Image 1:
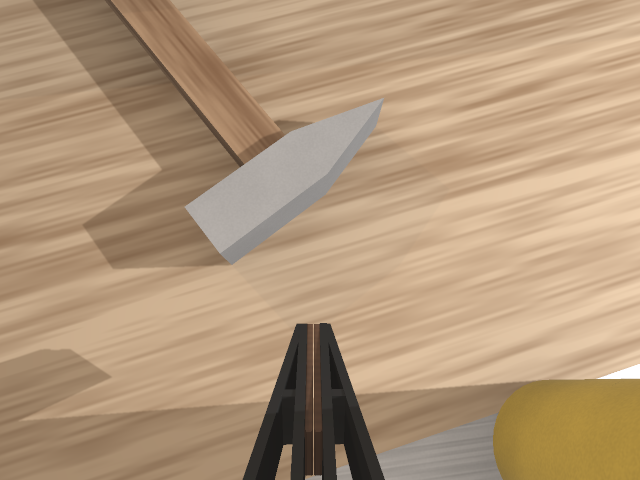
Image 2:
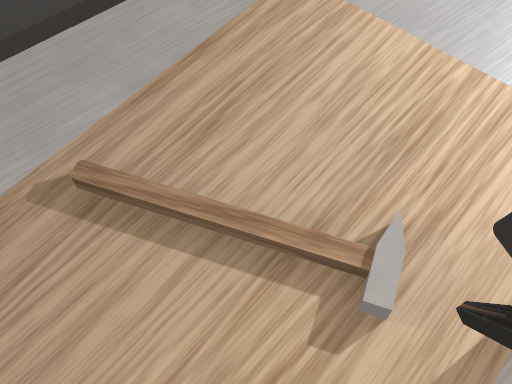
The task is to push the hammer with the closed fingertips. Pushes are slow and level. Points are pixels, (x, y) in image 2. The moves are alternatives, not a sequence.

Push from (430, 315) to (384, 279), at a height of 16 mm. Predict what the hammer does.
It slides along with almost no turn.

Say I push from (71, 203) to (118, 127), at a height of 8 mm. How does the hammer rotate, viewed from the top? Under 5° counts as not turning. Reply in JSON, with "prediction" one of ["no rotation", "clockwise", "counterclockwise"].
{"prediction": "clockwise"}

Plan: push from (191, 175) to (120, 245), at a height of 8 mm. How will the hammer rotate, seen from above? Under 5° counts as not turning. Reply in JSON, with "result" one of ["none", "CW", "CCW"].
{"result": "CCW"}

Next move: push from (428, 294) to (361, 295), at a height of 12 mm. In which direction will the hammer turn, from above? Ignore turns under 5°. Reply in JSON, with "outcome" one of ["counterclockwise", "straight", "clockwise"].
{"outcome": "clockwise"}

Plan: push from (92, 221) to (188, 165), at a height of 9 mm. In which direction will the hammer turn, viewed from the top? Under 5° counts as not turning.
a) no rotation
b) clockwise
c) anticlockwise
b

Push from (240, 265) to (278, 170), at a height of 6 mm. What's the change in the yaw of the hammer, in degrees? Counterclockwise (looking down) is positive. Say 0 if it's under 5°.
-38

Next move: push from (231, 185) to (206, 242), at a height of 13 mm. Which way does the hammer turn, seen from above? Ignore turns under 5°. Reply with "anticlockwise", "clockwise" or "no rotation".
anticlockwise

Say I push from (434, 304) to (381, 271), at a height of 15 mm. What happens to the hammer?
It slides along with almost no turn.

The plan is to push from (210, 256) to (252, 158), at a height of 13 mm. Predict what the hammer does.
It slides, and turns clockwise by about 30° (seen from above).

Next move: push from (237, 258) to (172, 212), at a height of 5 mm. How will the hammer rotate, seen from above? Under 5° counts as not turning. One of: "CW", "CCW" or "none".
none

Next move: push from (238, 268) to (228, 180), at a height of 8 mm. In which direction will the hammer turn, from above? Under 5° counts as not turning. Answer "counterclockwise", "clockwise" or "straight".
clockwise

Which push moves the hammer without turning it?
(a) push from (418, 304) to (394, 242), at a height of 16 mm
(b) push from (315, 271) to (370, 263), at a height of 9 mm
(b)
